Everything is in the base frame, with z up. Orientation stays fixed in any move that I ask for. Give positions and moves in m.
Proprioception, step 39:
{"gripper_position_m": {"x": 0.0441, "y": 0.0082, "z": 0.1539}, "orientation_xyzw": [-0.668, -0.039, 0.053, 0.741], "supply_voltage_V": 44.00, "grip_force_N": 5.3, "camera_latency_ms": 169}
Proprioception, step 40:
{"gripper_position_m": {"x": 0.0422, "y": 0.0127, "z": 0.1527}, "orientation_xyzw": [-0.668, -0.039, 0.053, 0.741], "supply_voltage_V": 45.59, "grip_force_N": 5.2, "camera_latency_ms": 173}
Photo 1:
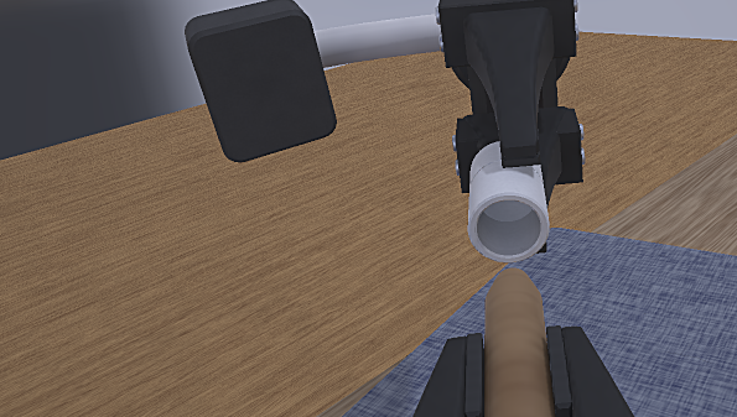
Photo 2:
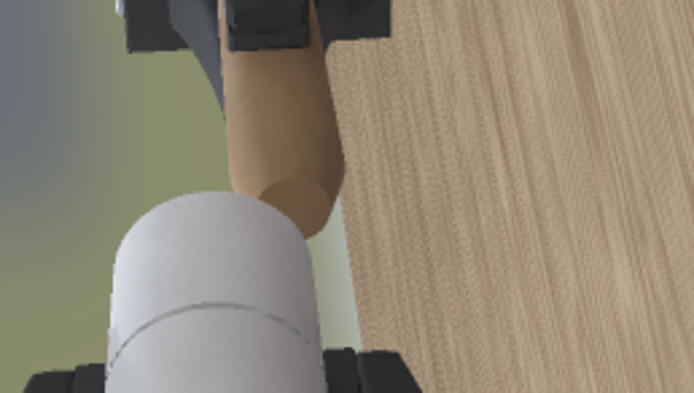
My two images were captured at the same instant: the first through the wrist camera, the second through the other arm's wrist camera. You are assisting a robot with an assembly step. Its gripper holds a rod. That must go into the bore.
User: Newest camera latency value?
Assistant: 173 ms
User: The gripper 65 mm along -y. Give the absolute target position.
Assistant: {"x": 0.0422, "y": -0.0523, "z": 0.1527}
